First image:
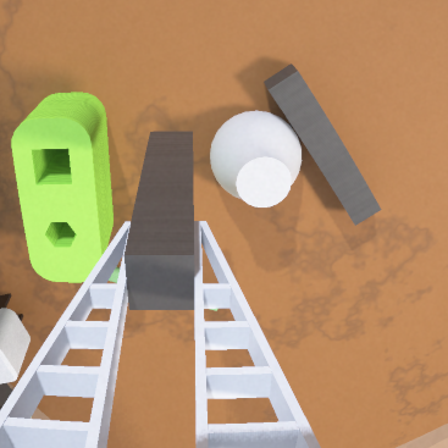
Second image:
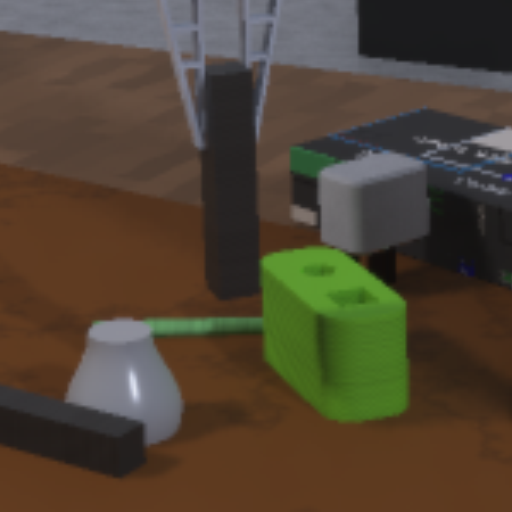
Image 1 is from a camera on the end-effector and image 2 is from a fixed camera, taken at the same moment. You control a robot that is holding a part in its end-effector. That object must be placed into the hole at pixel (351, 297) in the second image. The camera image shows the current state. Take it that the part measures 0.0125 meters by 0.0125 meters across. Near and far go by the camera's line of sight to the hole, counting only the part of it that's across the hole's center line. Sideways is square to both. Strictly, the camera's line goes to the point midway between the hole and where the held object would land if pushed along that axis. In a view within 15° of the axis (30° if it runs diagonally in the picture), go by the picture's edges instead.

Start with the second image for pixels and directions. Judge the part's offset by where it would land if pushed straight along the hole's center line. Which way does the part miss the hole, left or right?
left

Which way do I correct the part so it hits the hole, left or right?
right

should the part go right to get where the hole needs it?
yes

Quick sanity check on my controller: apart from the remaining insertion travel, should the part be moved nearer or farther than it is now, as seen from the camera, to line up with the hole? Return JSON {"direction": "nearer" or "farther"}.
{"direction": "farther"}

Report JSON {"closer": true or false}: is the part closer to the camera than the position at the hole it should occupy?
{"closer": true}

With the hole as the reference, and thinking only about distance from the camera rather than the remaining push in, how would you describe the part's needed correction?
Further from the camera
